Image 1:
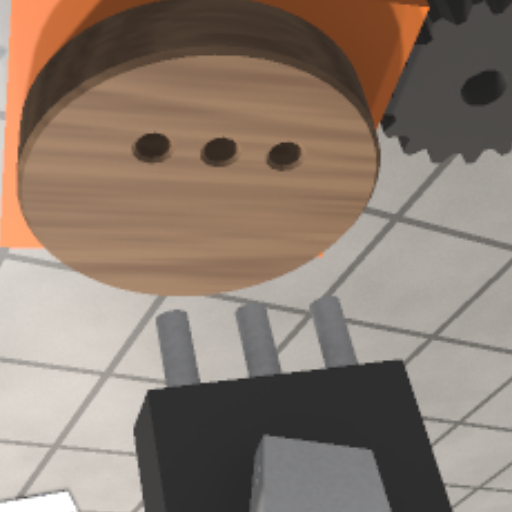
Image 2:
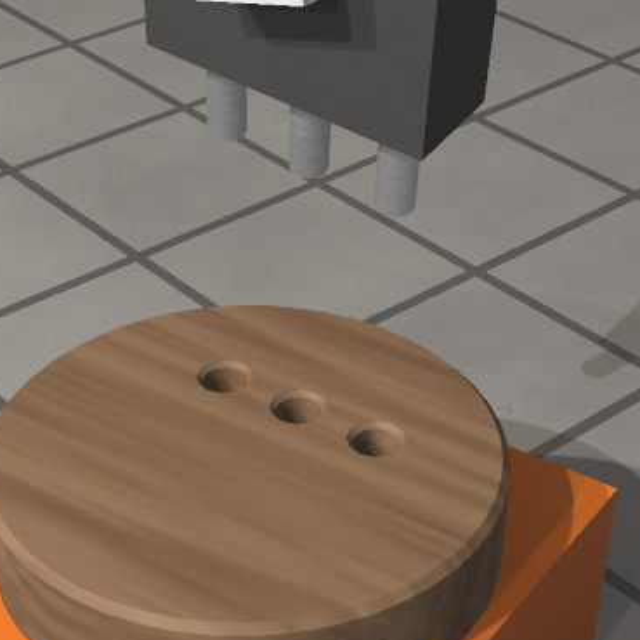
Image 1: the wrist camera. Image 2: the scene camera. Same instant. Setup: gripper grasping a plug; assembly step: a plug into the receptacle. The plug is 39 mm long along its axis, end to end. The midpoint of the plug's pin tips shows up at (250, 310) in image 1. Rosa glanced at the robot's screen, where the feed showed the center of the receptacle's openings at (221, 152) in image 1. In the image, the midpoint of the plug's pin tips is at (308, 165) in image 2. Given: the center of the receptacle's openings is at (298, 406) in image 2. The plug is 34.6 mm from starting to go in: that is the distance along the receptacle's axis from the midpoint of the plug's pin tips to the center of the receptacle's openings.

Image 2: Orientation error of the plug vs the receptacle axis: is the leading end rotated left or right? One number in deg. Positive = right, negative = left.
-1.1
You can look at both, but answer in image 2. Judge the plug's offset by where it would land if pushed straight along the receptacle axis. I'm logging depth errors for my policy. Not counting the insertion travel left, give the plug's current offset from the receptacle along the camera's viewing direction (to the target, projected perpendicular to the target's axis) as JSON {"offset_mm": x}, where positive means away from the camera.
{"offset_mm": 1}
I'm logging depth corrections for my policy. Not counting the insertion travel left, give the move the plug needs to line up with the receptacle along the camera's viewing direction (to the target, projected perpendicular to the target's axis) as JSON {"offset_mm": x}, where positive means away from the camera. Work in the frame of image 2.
{"offset_mm": -1}
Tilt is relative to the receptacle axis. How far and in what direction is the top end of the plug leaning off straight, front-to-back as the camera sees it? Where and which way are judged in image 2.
10.1° toward the camera
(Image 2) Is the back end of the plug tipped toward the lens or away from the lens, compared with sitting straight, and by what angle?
Toward the lens, 10.1°
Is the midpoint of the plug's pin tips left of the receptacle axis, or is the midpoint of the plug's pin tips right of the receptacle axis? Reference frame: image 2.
Right
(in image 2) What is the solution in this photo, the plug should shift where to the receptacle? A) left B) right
A
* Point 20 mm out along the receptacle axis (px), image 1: (234, 240)
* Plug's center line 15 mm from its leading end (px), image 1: (272, 406)
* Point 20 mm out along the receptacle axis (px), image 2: (298, 275)
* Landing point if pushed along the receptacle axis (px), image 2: (306, 402)
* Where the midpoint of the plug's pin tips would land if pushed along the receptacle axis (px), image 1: (224, 146)
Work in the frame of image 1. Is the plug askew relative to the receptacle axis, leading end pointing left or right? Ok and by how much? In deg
Left, 4.0 deg
